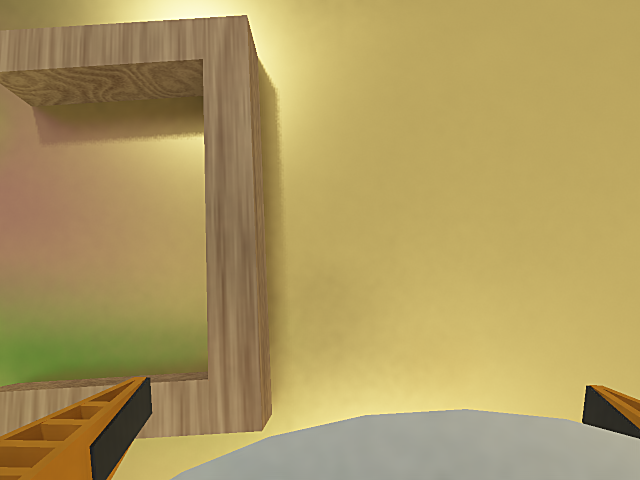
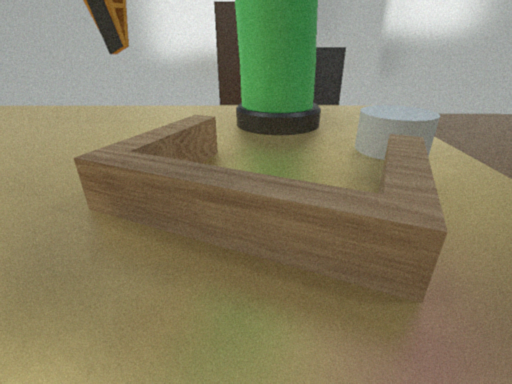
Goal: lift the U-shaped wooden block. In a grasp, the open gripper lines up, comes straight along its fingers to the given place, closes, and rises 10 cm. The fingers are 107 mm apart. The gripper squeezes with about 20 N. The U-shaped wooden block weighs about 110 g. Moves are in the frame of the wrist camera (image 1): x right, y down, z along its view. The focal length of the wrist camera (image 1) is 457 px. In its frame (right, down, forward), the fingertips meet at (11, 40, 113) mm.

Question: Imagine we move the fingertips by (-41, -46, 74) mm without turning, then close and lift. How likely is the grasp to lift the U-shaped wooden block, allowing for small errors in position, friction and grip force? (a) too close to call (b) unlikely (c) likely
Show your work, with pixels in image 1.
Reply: Open fingertips: (119, 221) and (379, 224)
Their height above the table: 11 mm
Way in: clear.
The fingers overlap it by 21 mm from their tips.
Width at the pads: 19 mm
Once gripped, the pads press on it head-on.
Weight: about 110 g
Center of mass: (169, 220)
The pads can hold that.
Answer: c

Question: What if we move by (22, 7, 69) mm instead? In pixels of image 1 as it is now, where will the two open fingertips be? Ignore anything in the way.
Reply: (268, 354) and (537, 358)
